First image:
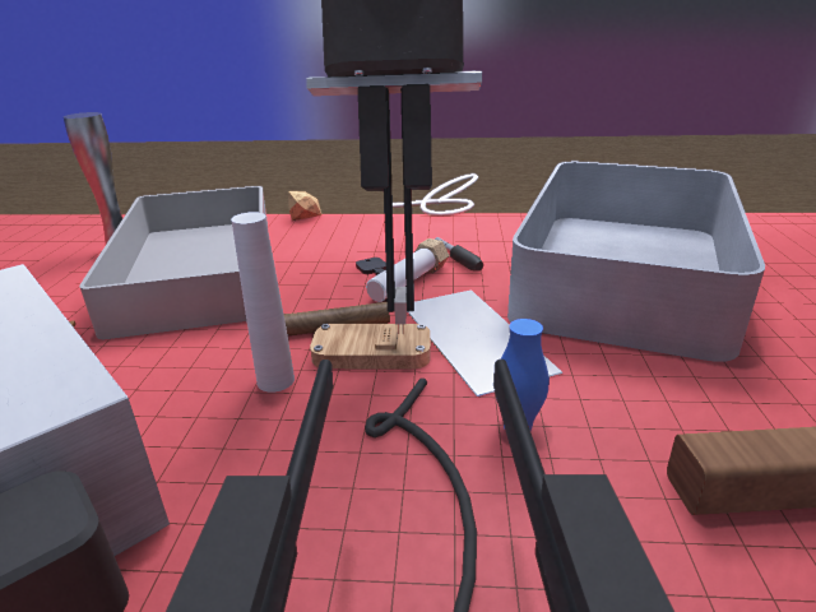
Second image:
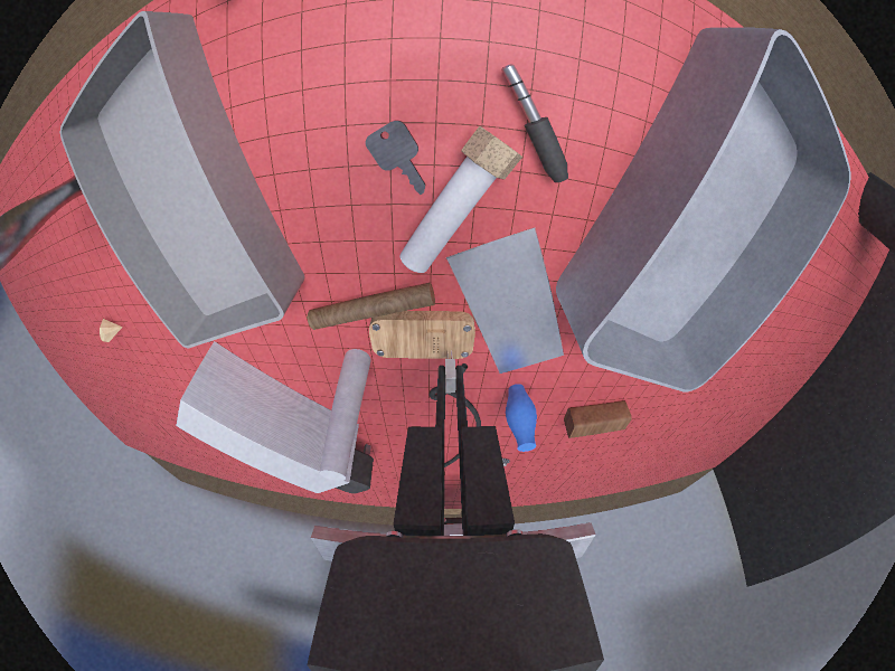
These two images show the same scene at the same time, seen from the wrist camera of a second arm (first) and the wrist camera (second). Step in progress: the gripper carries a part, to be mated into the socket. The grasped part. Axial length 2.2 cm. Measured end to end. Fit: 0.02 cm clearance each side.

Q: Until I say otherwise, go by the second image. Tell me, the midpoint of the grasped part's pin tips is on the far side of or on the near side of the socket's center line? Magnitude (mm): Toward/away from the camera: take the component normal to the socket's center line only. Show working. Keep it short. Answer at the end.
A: The second image: leading end at (449, 357), socket at (435, 345)
The first image: leading end at (401, 327), socket at (386, 334)
Let g be the gap along the axis, d the offset away from the second image's camera, and s the offset to the right in the second image
s ≈ 8.7 mm
In the second image it looks 7.7 mm out along the axis: 0.71 g + 0.71 d - 0.02 s = 7.7
In the first image it looks 3.6 mm out along the axis: 0.86 g - 0.52 d - 0.05 s = 3.6
Solving: g = 7.1 mm, d = 4.0 mm
Answer: Far side, 4.0 mm

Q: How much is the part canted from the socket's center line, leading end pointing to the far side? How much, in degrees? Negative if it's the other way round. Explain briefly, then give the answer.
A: If it were straight, the part would be seen about 47° from end-on
It's seen about 51° from end-on
Its back end leans 51 - 47 = 4° to the far side, so its leading end points to the near side
Answer: -4

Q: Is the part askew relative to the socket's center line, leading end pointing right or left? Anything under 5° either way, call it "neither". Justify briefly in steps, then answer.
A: Leading end at (449, 357)
20 mm back along its center line: (450, 383)
If it were straight, that would be at (449, 381)
The difference has a component of 0.7 px right
At about 1.66 px/mm, that's 0.7 / 1.66 = 0.4 mm
Its back end leans asin(0.4 / 20) = 1° that way, so its leading end points left
Answer: neither

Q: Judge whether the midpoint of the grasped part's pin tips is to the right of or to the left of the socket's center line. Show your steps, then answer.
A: Leading end at (449, 357), socket at (435, 345)
Gap along the axis ≈ 7.1 mm
Pushed straight in, it lands at (449, 349)
Its miss has a component of 13.3 px right
Scale that way ≈ 1.52 px/mm
Offset = 13.3 / 1.52 = 8.8 mm
Answer: Right

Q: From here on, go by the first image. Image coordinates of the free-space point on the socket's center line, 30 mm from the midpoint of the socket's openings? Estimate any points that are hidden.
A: (384, 288)

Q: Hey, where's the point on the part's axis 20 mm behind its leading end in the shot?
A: (400, 297)

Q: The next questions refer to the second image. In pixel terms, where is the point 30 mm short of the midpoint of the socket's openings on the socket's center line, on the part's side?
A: (435, 381)

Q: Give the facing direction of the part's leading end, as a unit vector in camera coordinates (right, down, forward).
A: [-0.03, -0.73, 0.68]

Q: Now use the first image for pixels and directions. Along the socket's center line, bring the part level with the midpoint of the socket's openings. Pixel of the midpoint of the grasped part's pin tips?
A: (401, 338)

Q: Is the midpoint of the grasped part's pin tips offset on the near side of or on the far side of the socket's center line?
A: Near side

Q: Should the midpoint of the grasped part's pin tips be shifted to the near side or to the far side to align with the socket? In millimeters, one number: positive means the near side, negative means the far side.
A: -4.6
